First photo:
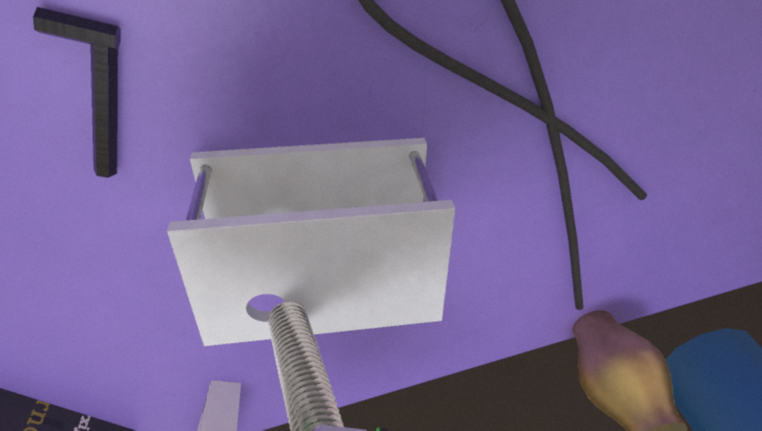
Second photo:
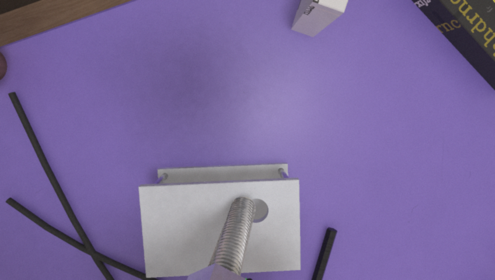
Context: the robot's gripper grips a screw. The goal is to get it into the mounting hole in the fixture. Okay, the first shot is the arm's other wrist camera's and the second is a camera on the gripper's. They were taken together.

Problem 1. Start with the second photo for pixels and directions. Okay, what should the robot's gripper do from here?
Swing the screw's rear end 11 degrees right and 11 degrees towards the camera, pivoting on its tip. Move the screw 7 mm right and 4 mm away from the camera. Then guide it straight in.
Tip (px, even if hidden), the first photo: (287, 316)
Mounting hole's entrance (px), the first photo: (266, 308)
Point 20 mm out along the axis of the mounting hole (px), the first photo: (264, 348)
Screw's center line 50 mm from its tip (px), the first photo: (311, 407)
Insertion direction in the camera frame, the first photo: [-0.14, -0.60, 0.79]
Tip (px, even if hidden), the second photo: (243, 206)
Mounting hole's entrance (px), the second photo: (255, 210)
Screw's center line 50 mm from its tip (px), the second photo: (227, 259)
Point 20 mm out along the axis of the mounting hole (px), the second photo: (257, 222)
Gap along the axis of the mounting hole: 2 mm
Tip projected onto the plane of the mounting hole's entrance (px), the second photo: (243, 205)
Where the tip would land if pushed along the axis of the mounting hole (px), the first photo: (287, 312)
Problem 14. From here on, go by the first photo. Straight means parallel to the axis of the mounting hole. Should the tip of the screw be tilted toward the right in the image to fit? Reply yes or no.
yes
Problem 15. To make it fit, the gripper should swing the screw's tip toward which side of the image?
Right
